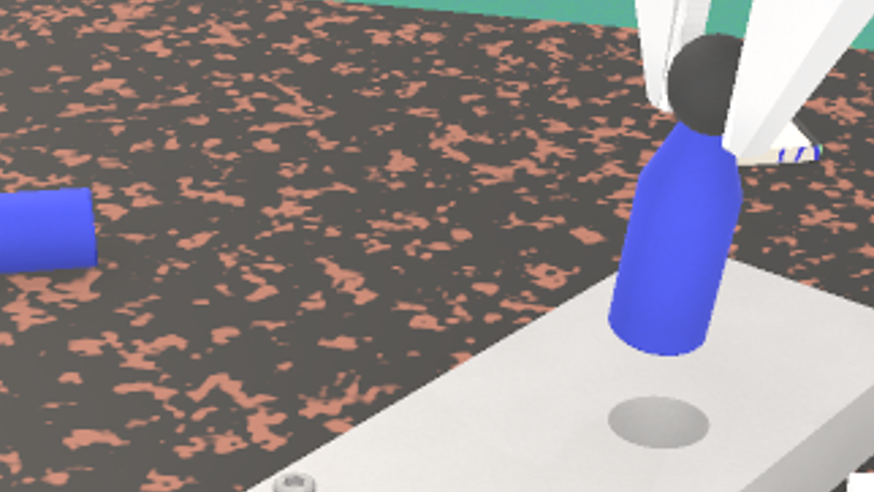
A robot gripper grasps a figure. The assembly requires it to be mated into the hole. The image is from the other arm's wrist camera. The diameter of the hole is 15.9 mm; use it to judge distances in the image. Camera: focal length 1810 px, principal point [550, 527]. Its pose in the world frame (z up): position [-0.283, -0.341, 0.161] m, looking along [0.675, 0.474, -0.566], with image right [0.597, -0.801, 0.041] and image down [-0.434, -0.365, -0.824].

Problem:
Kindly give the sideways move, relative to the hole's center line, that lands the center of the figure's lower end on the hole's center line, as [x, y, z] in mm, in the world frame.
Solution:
[1.4, -0.9, 0.0]

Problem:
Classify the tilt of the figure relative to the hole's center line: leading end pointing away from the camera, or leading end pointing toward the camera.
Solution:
away

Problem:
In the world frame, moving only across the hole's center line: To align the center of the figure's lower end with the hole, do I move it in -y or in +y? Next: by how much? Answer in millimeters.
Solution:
-y, 0.9 mm

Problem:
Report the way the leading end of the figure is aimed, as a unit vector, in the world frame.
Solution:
[0.03, 0.17, -0.99]

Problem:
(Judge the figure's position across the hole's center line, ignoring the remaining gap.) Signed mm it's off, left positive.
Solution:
1.5 mm

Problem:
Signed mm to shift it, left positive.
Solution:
-1.5 mm

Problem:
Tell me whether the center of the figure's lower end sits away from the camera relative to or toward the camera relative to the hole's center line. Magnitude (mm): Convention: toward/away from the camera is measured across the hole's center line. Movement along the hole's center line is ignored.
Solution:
toward, 0.7 mm

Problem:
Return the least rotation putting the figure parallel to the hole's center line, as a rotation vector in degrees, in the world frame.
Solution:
[-10, 2, 0]
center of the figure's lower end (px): [656, 327]
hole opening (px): [658, 421]
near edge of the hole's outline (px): [656, 448]
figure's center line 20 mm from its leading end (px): [684, 214]
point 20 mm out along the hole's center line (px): [668, 307]
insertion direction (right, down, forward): [-0.04, 0.82, 0.57]
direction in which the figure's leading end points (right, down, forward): [-0.16, 0.74, 0.66]
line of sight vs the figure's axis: 55.8°
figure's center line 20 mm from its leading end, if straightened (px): [667, 204]
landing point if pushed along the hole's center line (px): [648, 423]
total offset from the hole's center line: 1.7 mm
